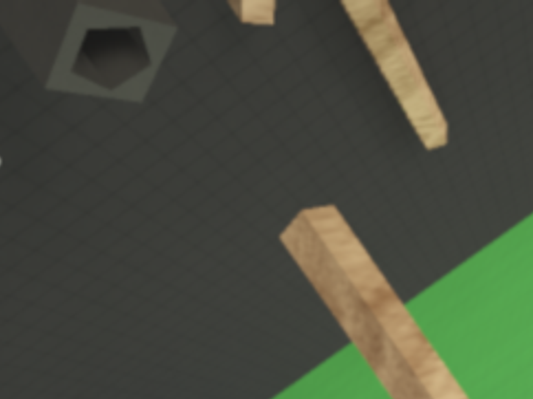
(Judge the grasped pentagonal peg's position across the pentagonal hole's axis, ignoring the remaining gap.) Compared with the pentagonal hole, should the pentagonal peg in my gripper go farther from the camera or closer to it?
It should go closer to the camera.
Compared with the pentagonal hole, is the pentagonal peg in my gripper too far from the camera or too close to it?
It's too far from the camera.
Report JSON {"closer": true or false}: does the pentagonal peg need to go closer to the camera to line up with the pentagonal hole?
{"closer": true}
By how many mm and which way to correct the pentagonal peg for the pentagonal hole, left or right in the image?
10.0 mm left
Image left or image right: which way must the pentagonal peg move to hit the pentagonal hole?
Image left
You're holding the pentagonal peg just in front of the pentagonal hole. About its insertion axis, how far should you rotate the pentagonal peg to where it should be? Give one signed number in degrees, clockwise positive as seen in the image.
-6°
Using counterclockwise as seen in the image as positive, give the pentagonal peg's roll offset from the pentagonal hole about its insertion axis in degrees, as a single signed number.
-6
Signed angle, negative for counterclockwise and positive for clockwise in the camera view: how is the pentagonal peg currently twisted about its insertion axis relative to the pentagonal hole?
6°
